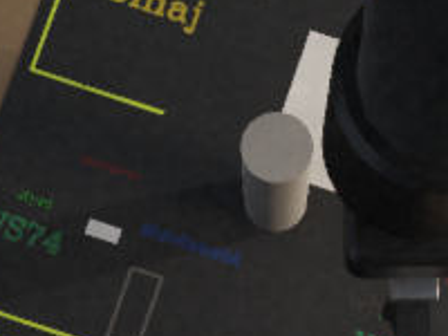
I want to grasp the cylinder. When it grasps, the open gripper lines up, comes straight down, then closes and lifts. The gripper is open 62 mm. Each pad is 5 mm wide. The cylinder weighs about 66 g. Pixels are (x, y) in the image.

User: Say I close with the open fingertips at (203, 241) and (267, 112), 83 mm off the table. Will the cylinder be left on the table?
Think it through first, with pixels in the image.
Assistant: Way in: clear.
The fingers overlap it by 22 mm from their tips.
They only catch its edge, so the first finger pushes it aside.
Answer: Yes
